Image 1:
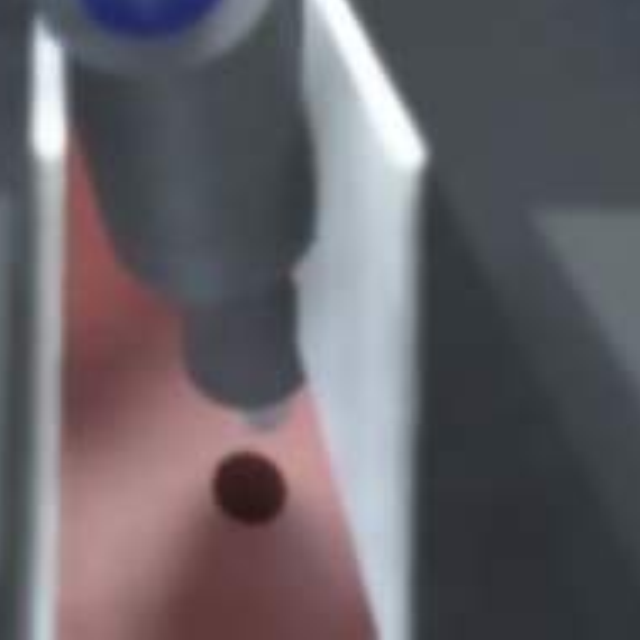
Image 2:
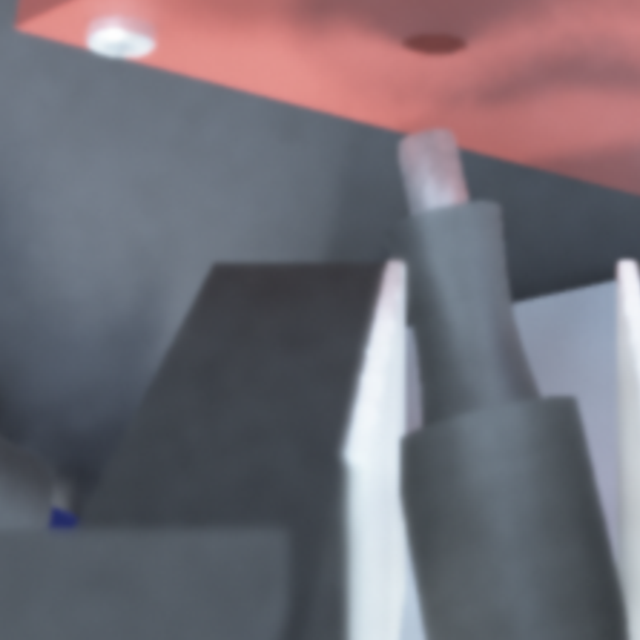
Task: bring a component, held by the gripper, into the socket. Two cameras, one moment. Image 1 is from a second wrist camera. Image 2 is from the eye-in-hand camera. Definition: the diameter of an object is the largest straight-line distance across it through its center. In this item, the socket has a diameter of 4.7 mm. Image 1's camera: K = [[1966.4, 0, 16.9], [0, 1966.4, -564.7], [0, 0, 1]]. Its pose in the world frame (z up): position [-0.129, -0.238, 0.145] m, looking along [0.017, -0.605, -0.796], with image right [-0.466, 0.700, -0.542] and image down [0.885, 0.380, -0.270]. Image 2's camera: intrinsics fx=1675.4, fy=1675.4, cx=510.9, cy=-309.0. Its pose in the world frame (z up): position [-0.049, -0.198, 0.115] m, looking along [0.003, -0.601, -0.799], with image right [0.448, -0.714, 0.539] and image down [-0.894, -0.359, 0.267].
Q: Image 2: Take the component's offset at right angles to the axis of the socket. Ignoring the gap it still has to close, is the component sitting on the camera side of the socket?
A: No
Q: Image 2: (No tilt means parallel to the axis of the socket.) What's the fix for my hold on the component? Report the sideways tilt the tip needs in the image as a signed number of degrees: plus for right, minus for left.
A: 13°
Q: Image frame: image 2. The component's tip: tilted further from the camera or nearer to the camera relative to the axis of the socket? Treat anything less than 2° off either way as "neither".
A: neither
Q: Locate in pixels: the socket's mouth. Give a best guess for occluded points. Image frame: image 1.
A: (249, 487)
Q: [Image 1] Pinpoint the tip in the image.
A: (264, 403)
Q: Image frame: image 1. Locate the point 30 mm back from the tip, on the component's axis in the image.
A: (181, 81)
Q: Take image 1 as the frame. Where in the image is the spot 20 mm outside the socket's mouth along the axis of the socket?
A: (274, 289)
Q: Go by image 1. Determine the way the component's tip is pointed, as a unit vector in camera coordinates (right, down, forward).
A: [0.21, 0.83, 0.51]
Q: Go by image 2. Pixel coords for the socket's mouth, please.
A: (434, 45)
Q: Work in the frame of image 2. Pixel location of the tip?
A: (425, 139)
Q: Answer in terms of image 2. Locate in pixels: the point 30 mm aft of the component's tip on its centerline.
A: (520, 597)
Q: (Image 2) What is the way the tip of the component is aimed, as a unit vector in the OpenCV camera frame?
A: [-0.23, -0.84, 0.50]
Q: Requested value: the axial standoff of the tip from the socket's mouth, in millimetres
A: 6.5 mm
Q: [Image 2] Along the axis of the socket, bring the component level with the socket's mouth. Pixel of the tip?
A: (427, 51)
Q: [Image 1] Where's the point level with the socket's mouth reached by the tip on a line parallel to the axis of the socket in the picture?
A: (256, 463)
